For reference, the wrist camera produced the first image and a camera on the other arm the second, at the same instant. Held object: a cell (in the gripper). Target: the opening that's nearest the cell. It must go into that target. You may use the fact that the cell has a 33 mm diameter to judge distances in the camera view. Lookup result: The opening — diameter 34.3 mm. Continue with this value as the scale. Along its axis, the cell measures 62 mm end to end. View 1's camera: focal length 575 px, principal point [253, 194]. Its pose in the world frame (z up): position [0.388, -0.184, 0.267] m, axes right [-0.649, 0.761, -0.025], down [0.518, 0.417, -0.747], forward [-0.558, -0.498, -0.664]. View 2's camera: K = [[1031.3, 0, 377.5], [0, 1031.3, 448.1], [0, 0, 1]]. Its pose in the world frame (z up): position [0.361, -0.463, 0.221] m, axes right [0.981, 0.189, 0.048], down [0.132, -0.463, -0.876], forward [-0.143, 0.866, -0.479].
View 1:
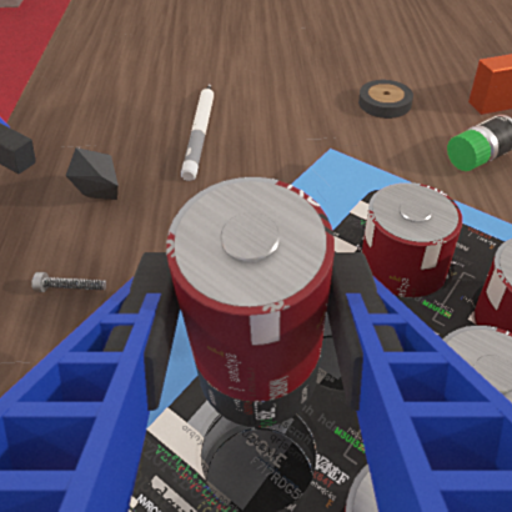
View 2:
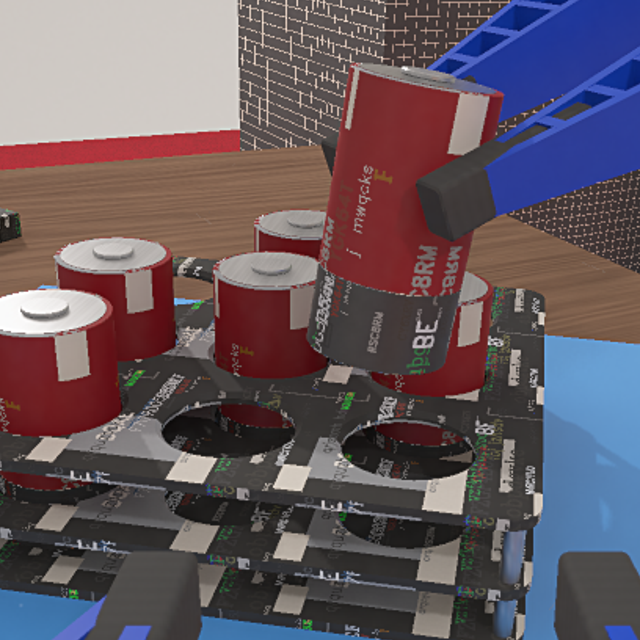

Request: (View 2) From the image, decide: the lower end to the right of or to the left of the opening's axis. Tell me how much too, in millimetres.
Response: Left, 9.4 mm
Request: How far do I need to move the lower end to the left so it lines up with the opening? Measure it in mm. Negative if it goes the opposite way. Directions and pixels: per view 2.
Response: -9.4
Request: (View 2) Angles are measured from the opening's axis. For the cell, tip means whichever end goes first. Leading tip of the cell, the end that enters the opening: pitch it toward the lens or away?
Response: Away
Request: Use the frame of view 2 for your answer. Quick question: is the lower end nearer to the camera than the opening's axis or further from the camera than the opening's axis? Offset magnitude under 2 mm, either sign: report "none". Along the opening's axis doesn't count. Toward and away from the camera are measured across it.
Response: Nearer
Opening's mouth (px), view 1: [258, 450]
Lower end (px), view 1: [258, 367]
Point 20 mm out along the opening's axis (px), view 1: [257, 416]
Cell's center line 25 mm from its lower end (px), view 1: [255, 324]
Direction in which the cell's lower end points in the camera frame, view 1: [0.03, 0.64, 0.77]
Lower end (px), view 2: [376, 348]
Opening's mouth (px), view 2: [409, 442]
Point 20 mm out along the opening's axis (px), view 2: [414, 370]
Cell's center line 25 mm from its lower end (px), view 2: [395, 244]
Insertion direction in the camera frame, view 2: [-0.05, 0.88, 0.48]
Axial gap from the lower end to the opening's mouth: 27.2 mm
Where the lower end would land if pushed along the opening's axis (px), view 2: [370, 450]
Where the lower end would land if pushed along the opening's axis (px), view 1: [259, 415]
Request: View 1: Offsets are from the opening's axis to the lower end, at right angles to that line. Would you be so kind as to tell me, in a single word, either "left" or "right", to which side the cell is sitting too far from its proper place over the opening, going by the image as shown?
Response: right
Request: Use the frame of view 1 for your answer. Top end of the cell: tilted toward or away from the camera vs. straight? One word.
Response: toward
